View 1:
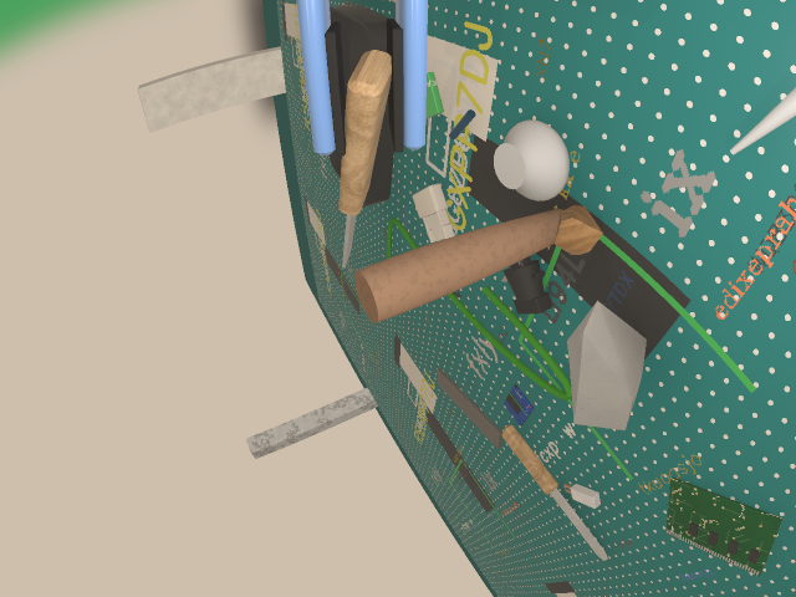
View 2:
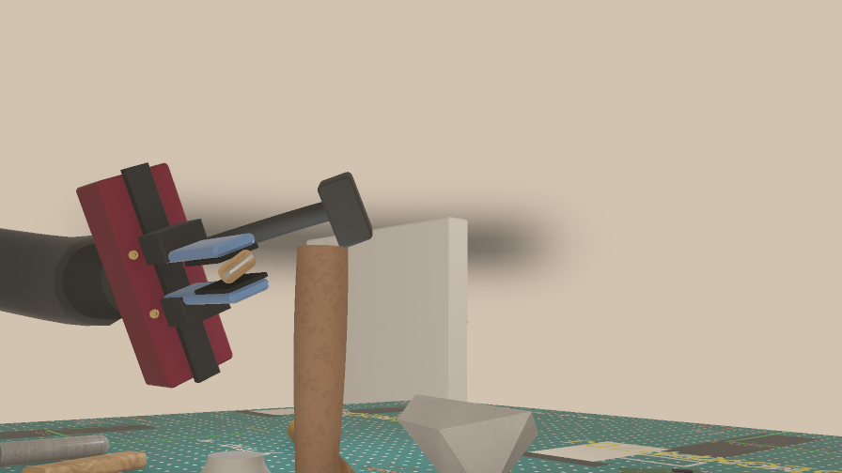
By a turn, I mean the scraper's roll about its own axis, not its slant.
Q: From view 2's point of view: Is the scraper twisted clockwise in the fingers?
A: No
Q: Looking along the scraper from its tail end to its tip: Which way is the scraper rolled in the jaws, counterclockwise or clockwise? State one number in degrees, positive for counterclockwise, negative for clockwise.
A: -20
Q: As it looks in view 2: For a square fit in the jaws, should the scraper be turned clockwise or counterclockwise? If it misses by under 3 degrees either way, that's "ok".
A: Clockwise
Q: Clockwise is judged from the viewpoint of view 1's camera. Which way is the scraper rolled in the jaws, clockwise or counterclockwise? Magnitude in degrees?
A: 20 degrees clockwise
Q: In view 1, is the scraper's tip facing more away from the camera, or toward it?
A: Away
